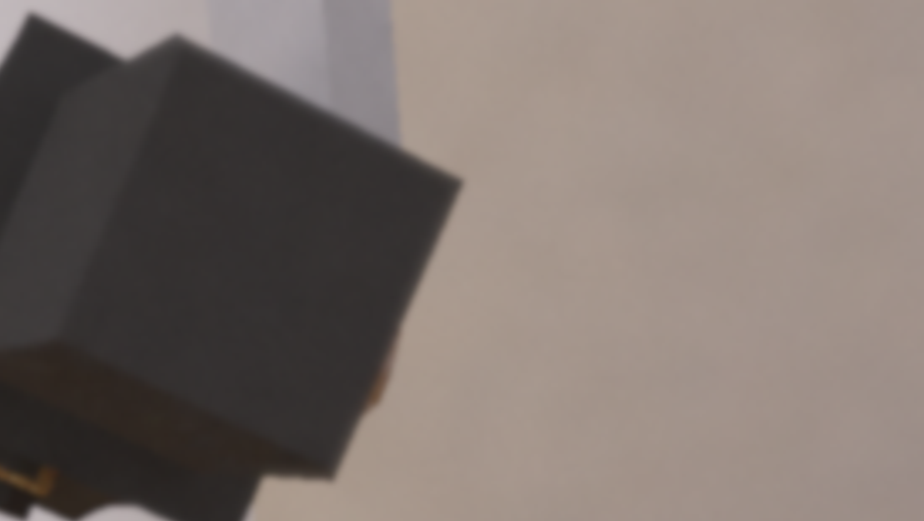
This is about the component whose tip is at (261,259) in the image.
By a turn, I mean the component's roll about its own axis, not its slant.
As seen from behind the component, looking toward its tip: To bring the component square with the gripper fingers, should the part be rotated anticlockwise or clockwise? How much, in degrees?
25° clockwise
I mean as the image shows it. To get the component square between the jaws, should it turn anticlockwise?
yes
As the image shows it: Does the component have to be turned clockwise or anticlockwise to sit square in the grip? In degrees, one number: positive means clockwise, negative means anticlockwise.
-25
